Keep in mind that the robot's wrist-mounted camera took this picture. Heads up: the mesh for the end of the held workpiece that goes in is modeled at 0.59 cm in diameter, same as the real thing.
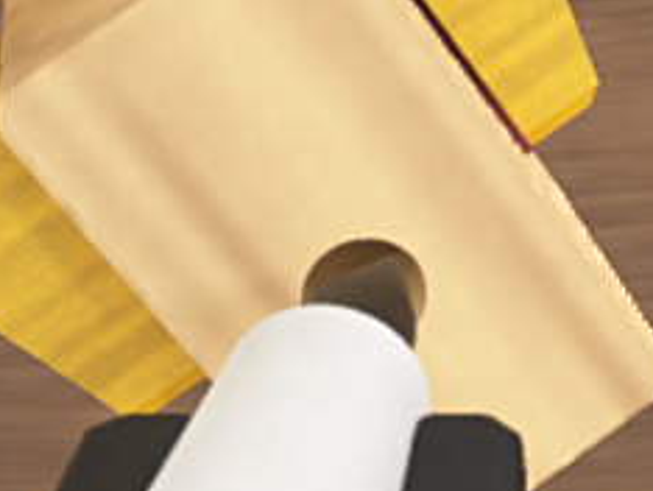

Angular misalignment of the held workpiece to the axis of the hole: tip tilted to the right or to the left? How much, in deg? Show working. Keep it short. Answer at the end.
Tip at (391, 262)
20 mm back along its center line: (313, 428)
If it were straight, that would be at (451, 412)
The difference has a component of 135.7 px to the left
At about 21.94 px/mm, that's 135.7 / 21.94 = 6.2 mm
Its tail end leans asin(6.2 / 20) = 18° that way, so its tip points to the right
Answer: Right, 18°
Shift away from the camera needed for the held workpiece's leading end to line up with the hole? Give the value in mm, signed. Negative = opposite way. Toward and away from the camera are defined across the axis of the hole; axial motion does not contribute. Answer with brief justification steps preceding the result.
Tip at (391, 262), hole at (364, 296)
Gap along the axis ≈ 9.4 mm
Pushed straight in, it lands at (369, 206)
Its miss has a component of 82.8 px nearer to the camera
Scale that way ≈ 15.61 px/mm
Offset = 82.8 / 15.61 = 5.3 mm
Answer: 5.3
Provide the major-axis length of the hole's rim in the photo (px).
128 px
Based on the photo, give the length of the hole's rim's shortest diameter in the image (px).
114 px
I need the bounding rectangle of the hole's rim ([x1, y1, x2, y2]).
[300, 237, 427, 354]
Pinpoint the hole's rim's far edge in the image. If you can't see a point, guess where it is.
(385, 349)
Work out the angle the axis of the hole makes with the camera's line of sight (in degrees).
23°
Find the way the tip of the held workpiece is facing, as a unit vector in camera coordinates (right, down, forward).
[0.00, -0.34, 0.94]
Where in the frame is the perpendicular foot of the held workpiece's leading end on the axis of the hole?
(386, 357)
